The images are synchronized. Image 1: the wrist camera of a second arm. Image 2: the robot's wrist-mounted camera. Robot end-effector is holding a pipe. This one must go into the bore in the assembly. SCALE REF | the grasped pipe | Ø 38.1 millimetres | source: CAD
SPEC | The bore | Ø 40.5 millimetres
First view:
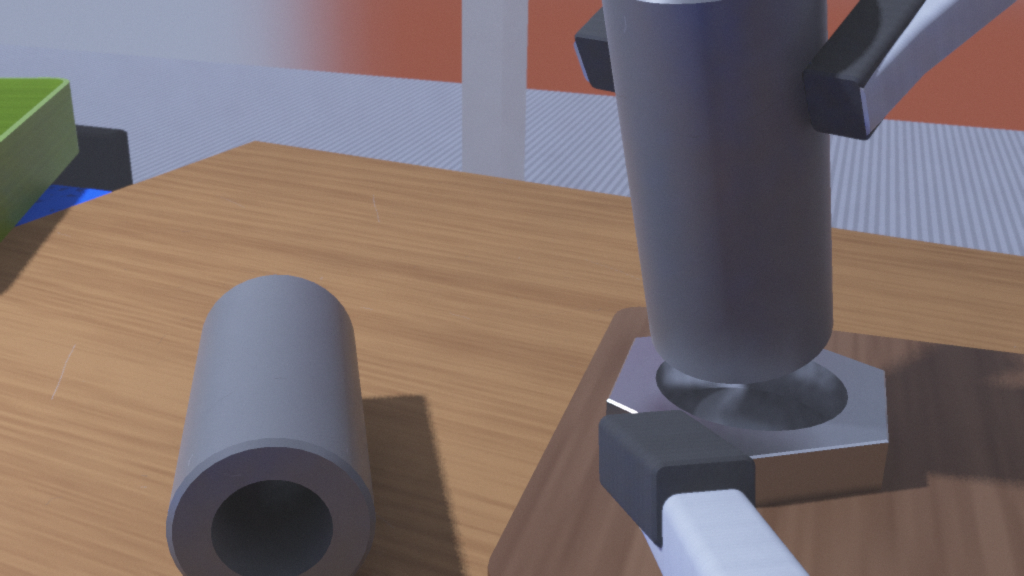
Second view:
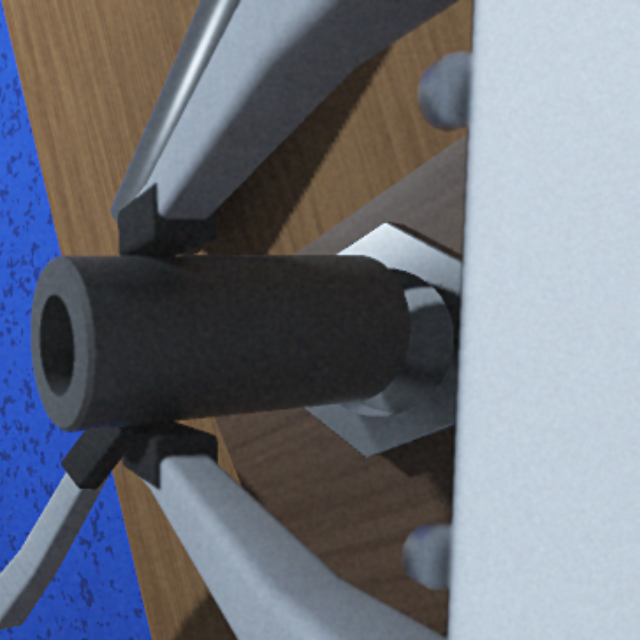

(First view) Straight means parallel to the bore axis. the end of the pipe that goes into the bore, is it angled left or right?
right
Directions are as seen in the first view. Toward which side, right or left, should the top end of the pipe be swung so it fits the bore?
right
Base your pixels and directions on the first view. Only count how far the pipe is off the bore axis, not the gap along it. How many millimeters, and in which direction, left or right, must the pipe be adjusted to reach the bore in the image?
3.5 mm, right
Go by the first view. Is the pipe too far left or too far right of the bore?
left
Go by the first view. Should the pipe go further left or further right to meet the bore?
right
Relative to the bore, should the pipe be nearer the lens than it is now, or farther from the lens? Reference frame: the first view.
Nearer
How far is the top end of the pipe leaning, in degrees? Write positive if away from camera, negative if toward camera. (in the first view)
-17°
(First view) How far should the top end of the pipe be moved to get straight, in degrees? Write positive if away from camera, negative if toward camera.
+17°
